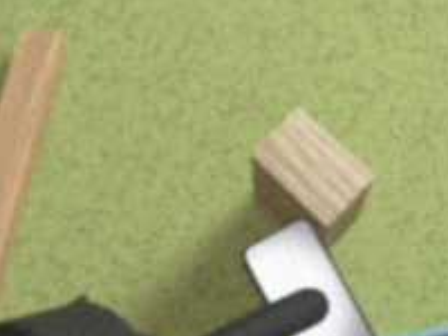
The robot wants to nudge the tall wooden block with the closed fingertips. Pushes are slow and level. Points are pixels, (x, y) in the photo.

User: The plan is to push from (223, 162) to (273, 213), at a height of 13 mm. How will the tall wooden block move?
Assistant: It slides, and turns counterclockwise by about 25° (seen from above).
